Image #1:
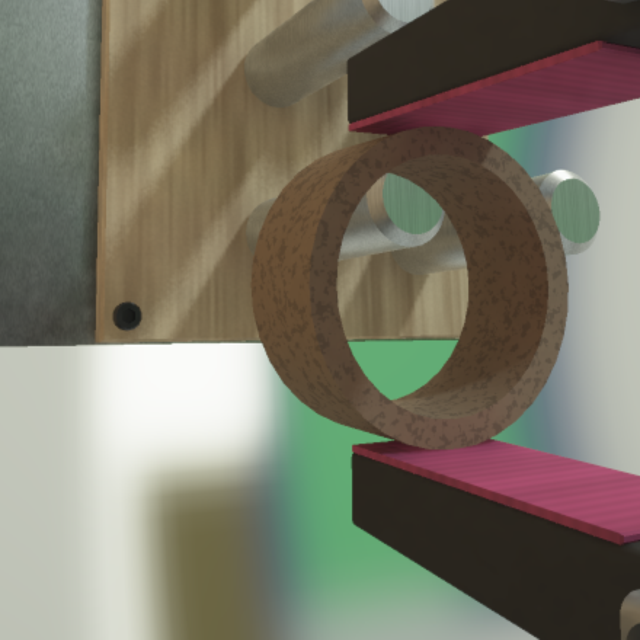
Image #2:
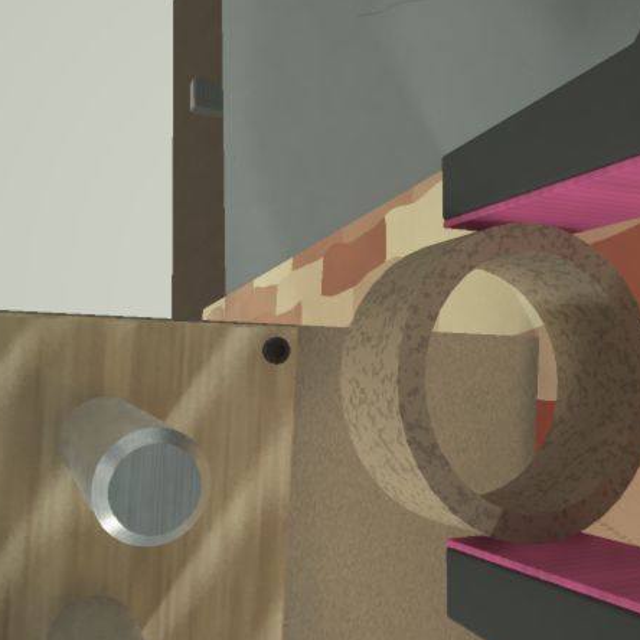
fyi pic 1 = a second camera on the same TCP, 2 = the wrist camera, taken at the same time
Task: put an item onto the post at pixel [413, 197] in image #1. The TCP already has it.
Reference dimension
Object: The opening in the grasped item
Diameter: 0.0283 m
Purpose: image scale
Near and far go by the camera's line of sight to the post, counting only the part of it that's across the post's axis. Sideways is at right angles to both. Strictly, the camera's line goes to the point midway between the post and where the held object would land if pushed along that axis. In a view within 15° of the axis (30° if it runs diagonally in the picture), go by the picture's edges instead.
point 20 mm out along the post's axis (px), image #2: (188, 521)
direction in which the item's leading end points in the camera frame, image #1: [-0.43, 0.09, 0.90]
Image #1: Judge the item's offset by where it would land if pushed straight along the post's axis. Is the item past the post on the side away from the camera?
No
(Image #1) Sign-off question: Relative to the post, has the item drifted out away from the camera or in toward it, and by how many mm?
In toward the camera, 34 mm
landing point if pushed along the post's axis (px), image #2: (354, 366)
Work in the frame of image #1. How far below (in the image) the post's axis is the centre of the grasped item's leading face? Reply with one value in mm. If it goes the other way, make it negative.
11
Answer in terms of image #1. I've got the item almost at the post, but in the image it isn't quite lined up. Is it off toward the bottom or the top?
bottom
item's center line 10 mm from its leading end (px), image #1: (427, 284)
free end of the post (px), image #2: (155, 489)
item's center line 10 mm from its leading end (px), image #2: (515, 380)
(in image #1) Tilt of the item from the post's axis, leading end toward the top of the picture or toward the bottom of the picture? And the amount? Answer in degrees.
up, 4 deg
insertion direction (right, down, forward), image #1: [-0.44, 0.16, 0.88]
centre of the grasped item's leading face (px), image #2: (466, 380)
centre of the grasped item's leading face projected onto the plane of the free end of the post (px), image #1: (261, 299)
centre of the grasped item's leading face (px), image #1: (377, 284)
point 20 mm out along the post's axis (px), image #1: (490, 176)
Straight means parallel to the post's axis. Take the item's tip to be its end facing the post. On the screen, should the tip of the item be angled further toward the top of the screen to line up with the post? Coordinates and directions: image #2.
Yes
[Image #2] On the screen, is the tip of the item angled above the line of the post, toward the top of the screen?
No
